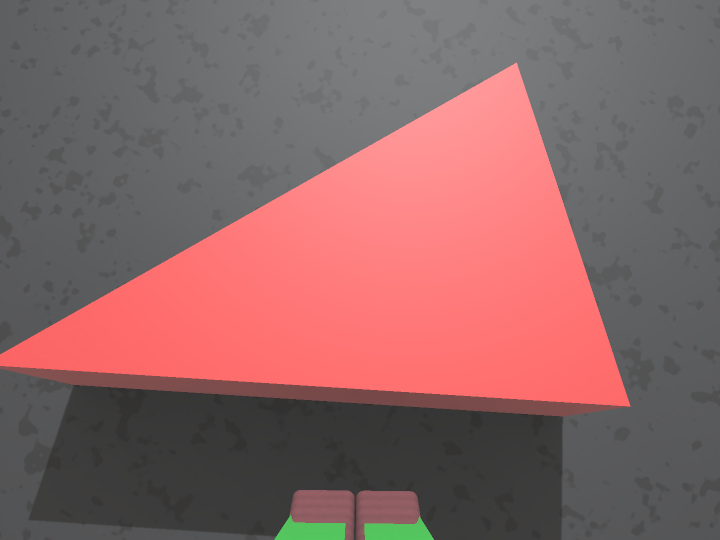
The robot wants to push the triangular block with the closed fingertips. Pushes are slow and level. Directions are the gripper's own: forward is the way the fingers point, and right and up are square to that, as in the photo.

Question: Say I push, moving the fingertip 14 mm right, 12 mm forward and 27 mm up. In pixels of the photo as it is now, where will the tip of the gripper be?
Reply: (440, 328)

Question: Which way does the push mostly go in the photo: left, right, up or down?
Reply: up

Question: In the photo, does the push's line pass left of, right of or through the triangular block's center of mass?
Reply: Right of it

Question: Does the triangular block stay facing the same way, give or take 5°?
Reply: No
